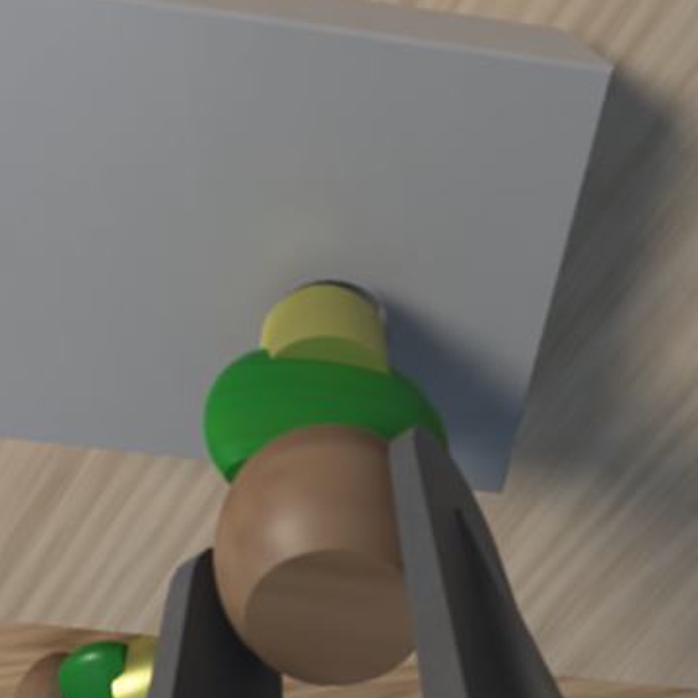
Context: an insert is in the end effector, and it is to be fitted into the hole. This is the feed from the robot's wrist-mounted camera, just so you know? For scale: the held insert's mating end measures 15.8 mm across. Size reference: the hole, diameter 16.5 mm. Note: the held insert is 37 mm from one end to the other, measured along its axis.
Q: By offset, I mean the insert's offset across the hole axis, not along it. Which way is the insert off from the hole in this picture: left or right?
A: left
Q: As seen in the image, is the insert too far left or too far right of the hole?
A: Too far left
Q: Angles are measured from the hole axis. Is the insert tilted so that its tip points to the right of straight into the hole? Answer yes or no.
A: yes
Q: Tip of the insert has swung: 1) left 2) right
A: 2
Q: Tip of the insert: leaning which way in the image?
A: Right
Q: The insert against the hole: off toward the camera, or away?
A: toward the camera
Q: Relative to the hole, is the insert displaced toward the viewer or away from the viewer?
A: Toward the viewer
